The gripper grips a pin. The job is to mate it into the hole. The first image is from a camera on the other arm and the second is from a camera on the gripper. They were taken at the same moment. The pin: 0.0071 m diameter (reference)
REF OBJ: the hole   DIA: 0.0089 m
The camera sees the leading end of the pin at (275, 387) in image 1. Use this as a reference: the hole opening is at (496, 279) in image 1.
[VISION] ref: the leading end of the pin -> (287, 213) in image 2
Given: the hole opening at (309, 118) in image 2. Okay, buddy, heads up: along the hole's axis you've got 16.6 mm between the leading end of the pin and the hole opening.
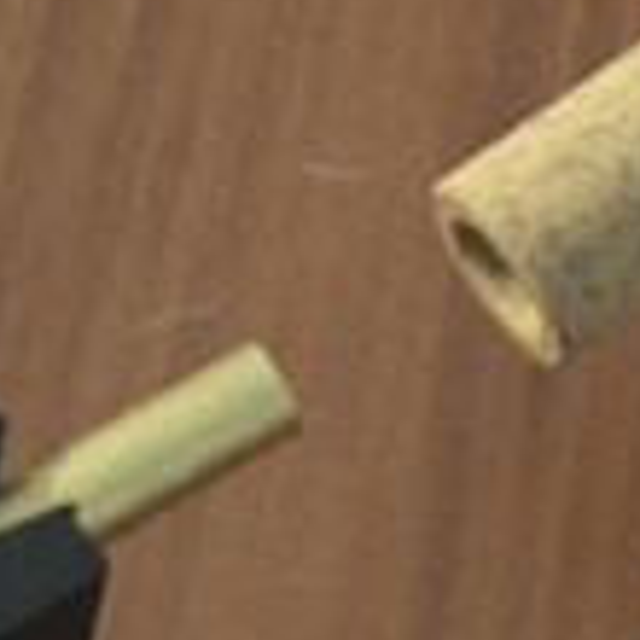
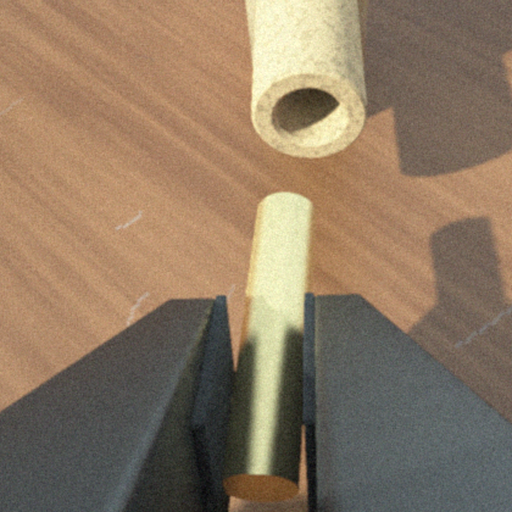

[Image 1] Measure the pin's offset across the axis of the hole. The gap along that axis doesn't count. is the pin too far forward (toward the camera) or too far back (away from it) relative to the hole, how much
too far back, 1.3 mm
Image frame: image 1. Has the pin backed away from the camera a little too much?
Yes
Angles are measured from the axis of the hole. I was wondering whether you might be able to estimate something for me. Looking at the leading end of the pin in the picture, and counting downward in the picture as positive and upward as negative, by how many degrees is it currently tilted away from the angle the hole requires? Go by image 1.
+5°
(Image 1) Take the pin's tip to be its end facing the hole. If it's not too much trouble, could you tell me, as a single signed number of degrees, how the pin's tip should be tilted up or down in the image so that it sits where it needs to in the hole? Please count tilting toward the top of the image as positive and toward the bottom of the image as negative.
+5°
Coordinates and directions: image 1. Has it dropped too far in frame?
No
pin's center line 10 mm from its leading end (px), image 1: (145, 463)
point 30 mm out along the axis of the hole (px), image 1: (133, 536)
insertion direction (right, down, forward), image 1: [0.76, -0.53, 0.37]
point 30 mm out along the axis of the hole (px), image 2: (314, 308)
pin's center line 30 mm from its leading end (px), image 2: (263, 449)
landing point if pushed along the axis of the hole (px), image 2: (287, 117)
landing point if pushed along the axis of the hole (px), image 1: (470, 250)
